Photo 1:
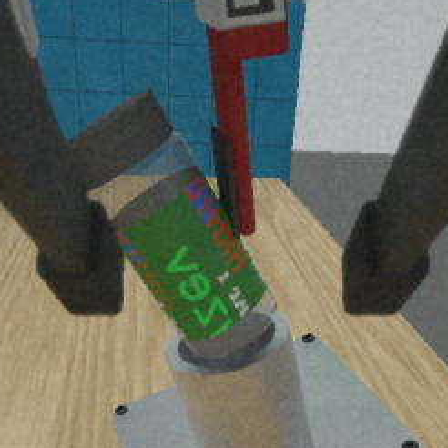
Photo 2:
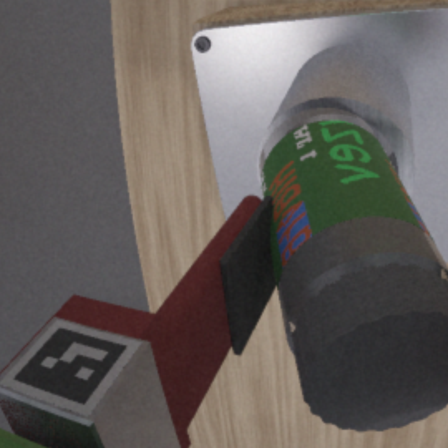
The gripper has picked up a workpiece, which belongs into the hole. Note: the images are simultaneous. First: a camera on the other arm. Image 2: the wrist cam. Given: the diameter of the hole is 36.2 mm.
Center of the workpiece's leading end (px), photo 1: [236, 329]
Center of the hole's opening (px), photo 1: [226, 337]
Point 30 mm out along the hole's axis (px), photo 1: [204, 260]
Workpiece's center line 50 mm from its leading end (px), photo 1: [155, 203]
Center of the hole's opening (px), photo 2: [335, 172]
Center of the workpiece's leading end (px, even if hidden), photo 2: [320, 160]
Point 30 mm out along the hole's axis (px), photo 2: [323, 228]
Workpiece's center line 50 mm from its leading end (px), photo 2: [360, 279]
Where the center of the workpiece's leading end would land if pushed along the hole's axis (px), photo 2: [322, 152]
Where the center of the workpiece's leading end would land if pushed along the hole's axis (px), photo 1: [239, 342]
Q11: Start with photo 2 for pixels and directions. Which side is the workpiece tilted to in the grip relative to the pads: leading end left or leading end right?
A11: Left
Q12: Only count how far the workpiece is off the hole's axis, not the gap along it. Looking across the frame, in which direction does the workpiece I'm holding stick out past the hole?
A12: To the left.
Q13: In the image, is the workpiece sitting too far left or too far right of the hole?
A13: Left
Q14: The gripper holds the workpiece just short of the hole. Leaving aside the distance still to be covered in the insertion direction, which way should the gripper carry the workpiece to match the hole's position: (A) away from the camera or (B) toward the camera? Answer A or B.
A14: A
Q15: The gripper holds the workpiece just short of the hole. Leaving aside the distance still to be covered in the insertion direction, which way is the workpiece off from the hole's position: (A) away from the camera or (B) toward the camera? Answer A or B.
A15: B
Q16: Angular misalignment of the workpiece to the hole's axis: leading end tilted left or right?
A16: Left
